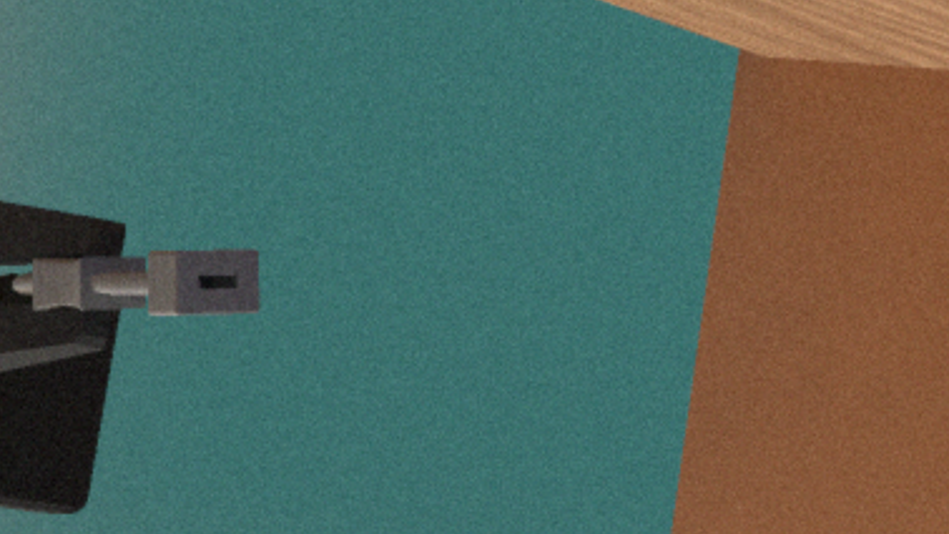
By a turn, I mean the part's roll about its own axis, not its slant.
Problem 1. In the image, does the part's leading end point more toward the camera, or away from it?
Toward
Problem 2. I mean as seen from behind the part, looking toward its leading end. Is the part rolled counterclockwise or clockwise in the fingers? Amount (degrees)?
Clockwise, 11°
